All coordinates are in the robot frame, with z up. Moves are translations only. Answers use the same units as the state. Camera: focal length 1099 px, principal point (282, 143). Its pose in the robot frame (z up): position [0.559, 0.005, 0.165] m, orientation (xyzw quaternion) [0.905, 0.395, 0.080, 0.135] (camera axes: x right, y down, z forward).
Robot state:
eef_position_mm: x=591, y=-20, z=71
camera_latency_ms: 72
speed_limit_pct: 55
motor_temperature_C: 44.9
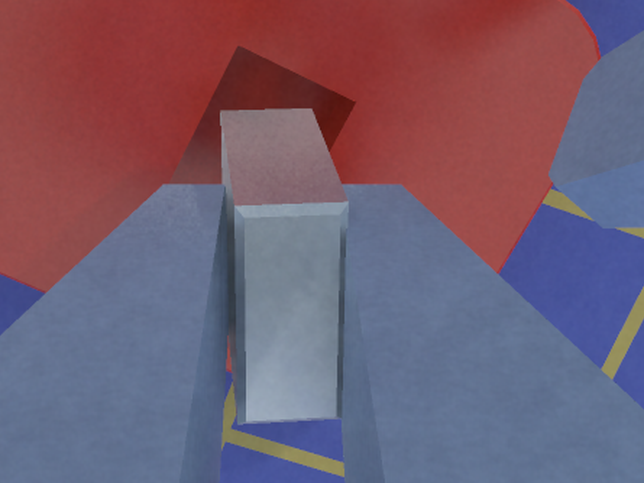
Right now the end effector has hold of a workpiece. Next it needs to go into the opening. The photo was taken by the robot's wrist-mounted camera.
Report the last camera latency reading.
72 ms
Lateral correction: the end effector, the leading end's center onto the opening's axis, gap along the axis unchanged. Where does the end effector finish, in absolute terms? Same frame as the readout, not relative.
x=589, y=-21, z=71
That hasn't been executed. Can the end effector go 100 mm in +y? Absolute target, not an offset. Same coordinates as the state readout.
x=591, y=80, z=71
